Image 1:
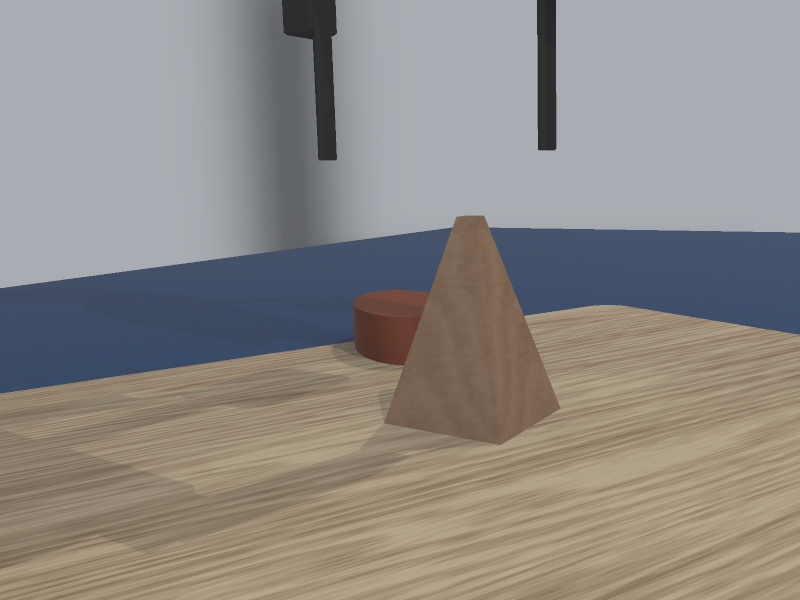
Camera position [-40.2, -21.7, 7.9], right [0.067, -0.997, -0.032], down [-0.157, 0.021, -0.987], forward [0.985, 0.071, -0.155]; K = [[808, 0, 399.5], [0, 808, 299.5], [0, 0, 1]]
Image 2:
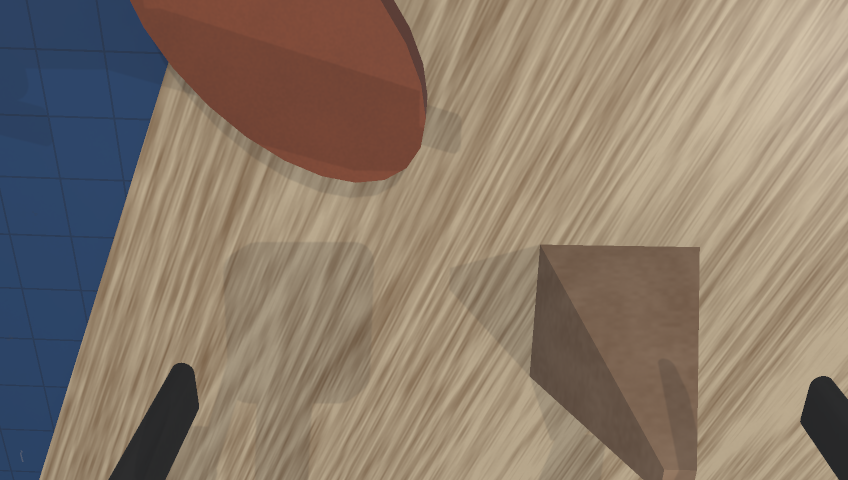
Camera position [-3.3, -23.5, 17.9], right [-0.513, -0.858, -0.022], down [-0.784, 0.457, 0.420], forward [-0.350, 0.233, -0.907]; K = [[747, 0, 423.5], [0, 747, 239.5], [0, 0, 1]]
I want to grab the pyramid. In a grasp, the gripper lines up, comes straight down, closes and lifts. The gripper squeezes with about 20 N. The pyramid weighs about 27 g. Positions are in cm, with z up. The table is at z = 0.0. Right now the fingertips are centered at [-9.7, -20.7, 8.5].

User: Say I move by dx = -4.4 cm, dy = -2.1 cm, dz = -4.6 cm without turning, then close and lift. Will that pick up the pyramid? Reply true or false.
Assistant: true

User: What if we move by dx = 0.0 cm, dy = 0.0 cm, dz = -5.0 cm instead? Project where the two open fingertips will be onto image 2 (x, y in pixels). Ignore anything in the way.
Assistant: [267, 247] and [700, 255]

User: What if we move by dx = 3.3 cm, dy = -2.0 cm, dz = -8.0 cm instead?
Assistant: [280, 40] and [686, 45]

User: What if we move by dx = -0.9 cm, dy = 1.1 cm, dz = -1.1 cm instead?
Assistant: [197, 411] and [730, 422]
